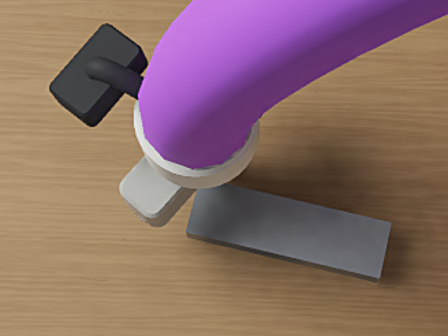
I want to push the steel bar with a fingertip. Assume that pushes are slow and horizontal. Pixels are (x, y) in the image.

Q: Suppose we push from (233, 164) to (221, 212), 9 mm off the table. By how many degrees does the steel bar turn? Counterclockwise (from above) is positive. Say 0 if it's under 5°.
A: 19
